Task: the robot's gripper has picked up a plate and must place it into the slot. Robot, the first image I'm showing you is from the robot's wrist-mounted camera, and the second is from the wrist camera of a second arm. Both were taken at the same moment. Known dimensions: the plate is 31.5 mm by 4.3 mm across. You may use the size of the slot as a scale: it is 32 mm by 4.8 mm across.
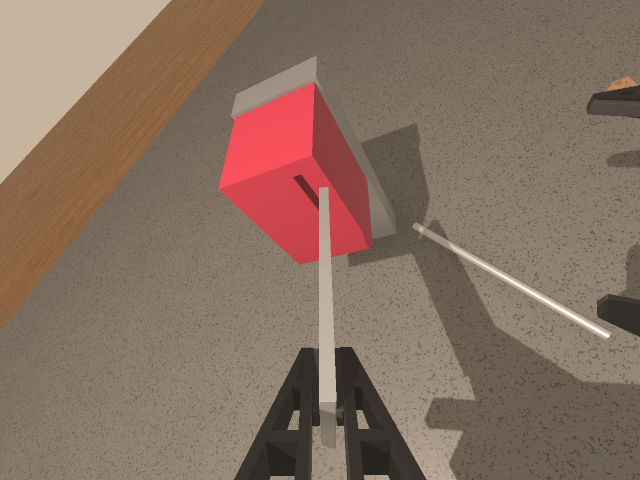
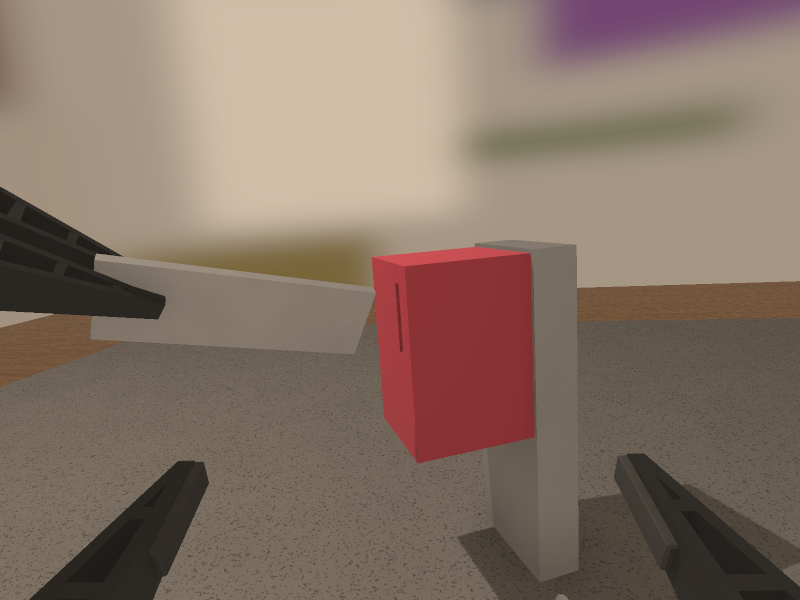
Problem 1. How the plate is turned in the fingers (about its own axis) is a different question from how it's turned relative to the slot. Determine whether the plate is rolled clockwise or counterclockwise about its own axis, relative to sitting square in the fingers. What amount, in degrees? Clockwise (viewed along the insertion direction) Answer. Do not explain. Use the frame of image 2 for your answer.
0°
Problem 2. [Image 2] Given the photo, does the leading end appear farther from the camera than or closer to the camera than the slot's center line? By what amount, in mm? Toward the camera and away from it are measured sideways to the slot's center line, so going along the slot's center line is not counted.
9.3 mm closer
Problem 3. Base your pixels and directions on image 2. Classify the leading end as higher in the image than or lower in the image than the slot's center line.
higher
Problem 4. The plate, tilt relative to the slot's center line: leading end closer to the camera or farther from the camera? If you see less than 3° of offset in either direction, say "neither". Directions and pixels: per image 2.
farther
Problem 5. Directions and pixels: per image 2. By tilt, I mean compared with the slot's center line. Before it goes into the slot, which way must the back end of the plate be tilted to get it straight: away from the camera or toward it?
The back end must be tilted 11° away from the camera.
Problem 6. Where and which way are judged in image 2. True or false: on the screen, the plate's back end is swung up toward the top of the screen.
True
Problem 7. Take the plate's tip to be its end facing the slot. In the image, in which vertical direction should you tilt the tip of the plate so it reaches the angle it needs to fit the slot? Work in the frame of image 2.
Up
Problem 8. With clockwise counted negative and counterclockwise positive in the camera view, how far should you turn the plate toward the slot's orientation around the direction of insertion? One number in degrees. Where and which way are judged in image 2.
+24°
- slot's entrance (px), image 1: (311, 194)
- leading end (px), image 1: (324, 214)
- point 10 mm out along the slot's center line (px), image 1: (311, 209)
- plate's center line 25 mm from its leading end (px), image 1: (324, 248)
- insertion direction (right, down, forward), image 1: [0.01, -0.83, 0.55]
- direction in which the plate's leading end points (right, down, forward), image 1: [0.00, -0.65, 0.76]
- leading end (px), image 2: (363, 321)
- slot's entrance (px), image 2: (399, 318)
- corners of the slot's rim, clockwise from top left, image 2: (395, 282), (398, 284), (403, 354), (400, 351)
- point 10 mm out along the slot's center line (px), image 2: (377, 321)
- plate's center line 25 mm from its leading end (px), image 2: (305, 316)
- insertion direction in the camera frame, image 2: [0.95, -0.12, 0.29]
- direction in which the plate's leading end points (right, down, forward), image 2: [0.89, 0.10, 0.44]
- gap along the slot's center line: 18.2 mm
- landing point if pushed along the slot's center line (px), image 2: (405, 316)
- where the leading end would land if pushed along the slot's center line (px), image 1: (324, 186)
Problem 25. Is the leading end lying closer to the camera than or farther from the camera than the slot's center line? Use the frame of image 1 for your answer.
closer
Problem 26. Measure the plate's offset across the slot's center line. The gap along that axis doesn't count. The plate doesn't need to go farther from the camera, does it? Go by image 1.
Yes, it does.
